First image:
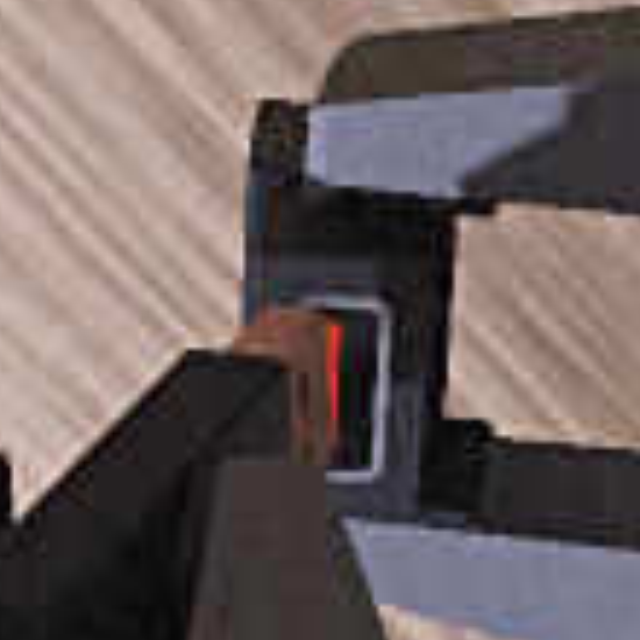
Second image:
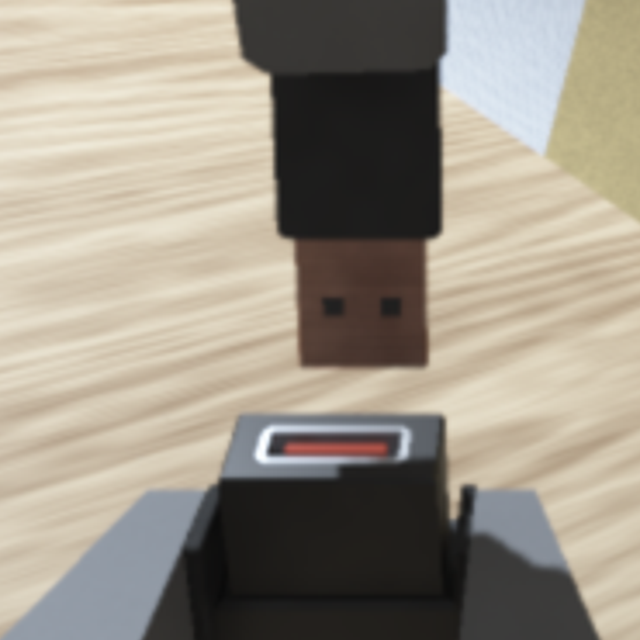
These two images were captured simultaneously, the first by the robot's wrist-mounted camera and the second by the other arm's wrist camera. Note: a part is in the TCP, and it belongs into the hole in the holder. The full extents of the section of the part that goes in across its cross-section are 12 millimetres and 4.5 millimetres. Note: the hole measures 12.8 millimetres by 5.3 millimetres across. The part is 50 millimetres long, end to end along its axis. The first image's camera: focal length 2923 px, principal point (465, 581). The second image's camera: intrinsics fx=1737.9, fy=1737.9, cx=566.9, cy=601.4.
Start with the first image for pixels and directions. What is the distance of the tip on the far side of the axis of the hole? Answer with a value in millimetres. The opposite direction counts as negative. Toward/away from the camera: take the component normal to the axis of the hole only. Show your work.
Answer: The first image: tip at (300, 388), hole at (339, 389)
The second image: tip at (364, 363), hole at (334, 444)
Let g be the gap along the axis, d the offset away from the first image's camera, and s the offset to the right in the first image
s ≈ -2.8 mm
In the first image it looks 0.2 mm out along the axis: 0.41 g + 0.91 d + 0.01 s = 0.2
In the second image it looks 7.3 mm out along the axis: 0.87 g + 0.1 d - 0.49 s = 7.3
Solving: g = 7.2 mm, d = -3.0 mm
So: -3.0
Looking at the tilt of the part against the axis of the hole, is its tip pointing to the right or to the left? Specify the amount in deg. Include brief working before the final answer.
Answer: Tip at (300, 388)
30 mm back along its center line: (141, 571)
If it were straight, that would be at (275, 593)
The difference has a component of 136.2 px to the left
At about 16.71 px/mm, that's 136.2 / 16.71 = 8.2 mm
Its back end leans asin(8.2 / 30) = 16° that way, so its tip points to the right
So: right, 16°
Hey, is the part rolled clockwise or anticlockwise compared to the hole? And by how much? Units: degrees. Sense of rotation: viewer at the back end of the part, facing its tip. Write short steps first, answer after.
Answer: Across its tip, its midline runs from (269, 385) to (331, 392)
Matched to the hole, that would run from (269, 383) to (331, 394)
So it's rolled about 4° anticlockwise
So: anticlockwise, 4°
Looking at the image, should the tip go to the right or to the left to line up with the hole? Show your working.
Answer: Tip at (300, 388), hole at (339, 389)
Gap along the axis ≈ 7.3 mm
Pushed straight in, it lands at (305, 347)
Its miss has a component of 38.7 px to the left
Scale that way ≈ 14.01 px/mm
Offset = 38.7 / 14.01 = 2.8 mm
So: right
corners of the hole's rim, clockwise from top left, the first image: (306, 304), (381, 309), (371, 471), (299, 467)
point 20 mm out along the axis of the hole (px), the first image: (328, 514)
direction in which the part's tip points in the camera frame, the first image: [0.27, -0.42, 0.87]
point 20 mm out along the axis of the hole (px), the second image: (316, 248)
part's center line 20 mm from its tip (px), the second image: (358, 144)
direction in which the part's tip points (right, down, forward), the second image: [-0.01, 0.94, 0.33]
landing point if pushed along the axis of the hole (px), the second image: (369, 431)
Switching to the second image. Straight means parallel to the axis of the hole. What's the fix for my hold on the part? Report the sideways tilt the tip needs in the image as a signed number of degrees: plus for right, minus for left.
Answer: 3°
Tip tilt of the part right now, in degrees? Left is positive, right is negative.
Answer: +3°
